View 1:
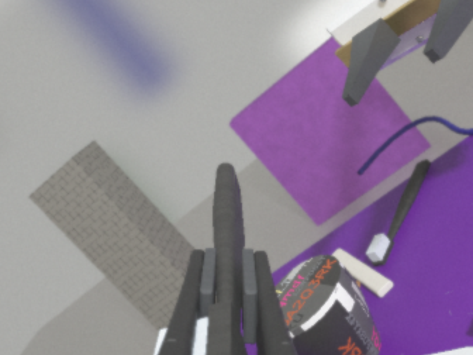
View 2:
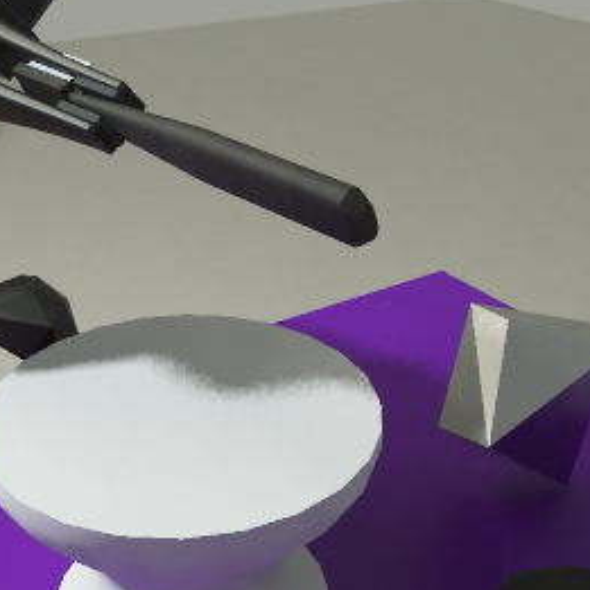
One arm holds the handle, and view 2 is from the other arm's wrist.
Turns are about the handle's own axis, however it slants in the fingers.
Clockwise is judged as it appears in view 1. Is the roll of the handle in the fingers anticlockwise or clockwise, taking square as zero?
anticlockwise

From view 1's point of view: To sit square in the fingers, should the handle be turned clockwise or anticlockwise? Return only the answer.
clockwise
